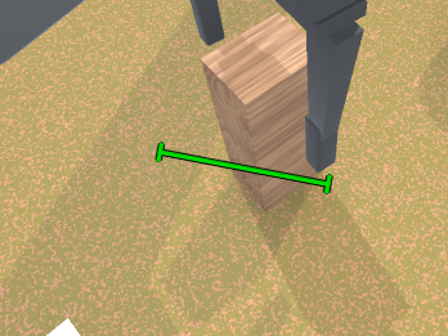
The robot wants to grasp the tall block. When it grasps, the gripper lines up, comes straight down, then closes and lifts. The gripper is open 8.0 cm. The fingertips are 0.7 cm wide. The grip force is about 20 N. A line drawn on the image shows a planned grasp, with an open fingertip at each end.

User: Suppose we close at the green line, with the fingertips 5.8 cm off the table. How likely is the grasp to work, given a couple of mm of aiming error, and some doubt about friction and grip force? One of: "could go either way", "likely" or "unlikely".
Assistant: unlikely
